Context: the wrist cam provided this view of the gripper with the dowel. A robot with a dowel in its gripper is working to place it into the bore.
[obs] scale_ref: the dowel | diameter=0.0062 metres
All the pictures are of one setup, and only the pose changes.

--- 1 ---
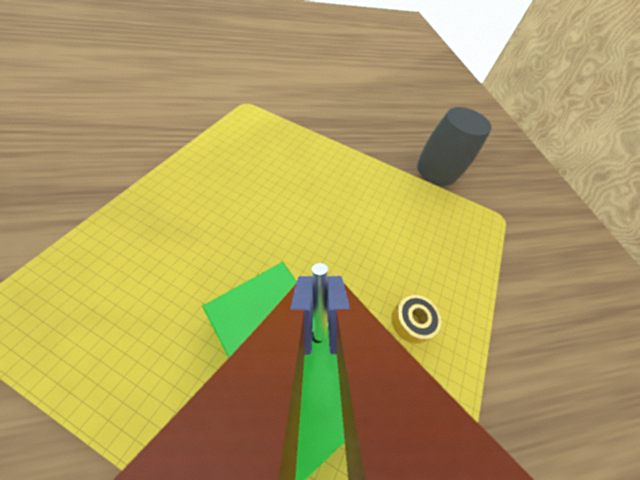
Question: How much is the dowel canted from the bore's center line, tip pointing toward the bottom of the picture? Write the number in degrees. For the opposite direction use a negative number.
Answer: +20.2
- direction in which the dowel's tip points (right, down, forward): [0.00, 0.80, 0.60]

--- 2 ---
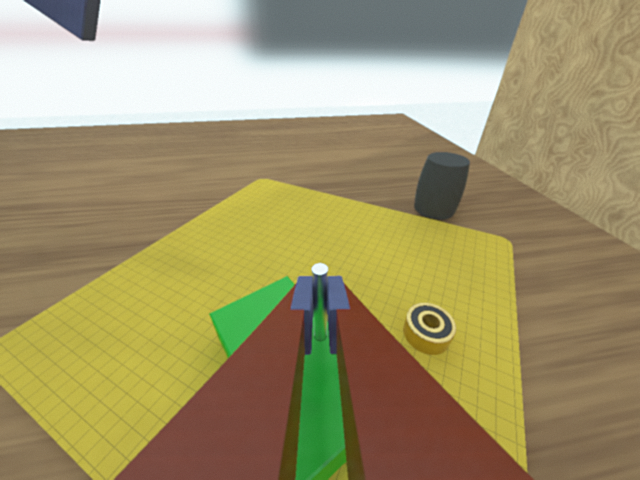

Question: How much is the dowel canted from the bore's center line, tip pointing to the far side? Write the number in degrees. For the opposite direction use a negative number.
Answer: -0.2
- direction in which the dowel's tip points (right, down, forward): [0.00, 0.80, 0.60]

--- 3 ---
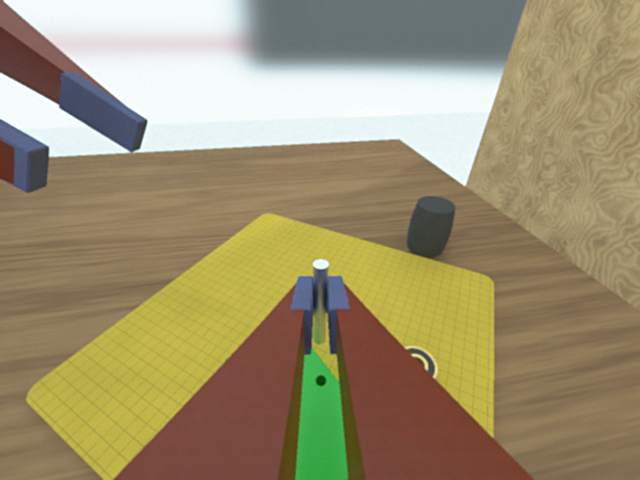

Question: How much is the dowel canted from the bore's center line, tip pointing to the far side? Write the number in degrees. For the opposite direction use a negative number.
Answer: -4.9
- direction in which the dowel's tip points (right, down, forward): [-0.02, 0.86, 0.51]

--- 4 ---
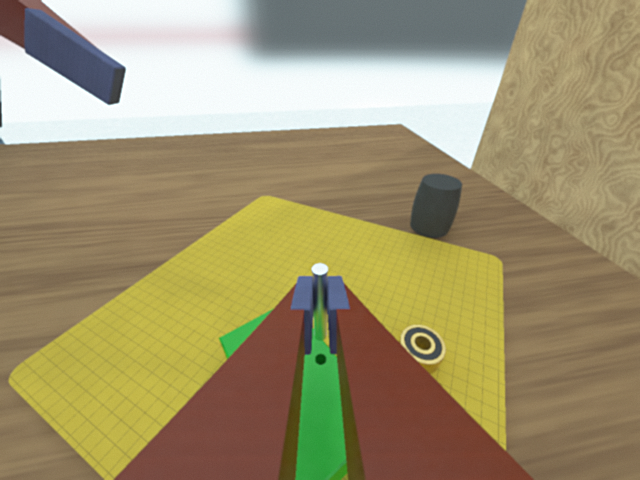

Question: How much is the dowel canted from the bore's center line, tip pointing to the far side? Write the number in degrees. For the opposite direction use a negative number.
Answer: 0.0
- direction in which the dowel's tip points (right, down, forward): [0.00, 0.80, 0.60]

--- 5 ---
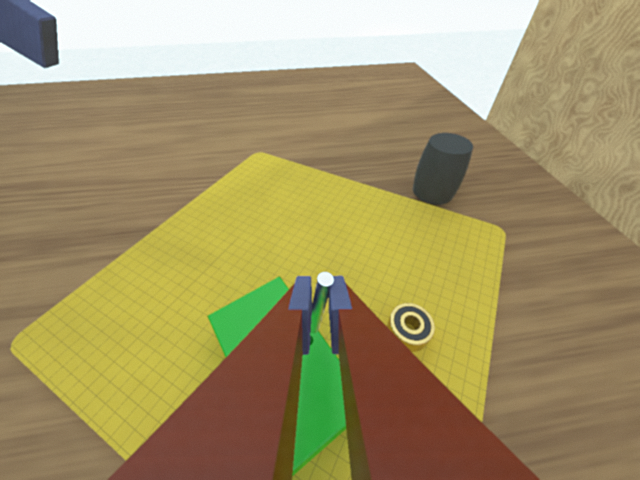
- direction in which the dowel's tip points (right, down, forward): [-0.13, 0.66, 0.74]

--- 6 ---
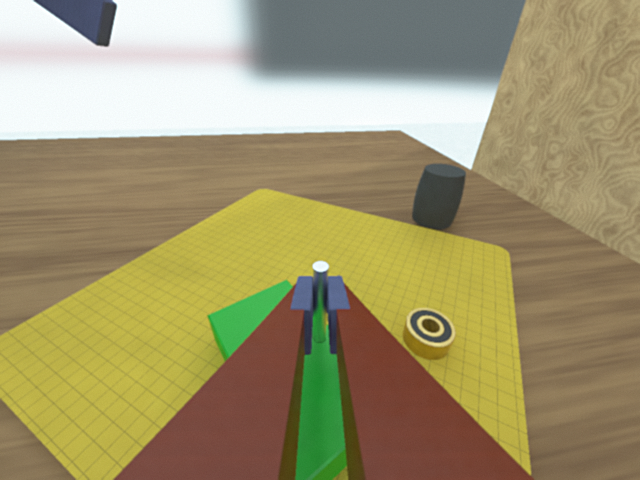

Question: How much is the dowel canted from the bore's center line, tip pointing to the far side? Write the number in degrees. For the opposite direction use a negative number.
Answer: 0.0
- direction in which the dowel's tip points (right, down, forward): [-0.02, 0.83, 0.55]
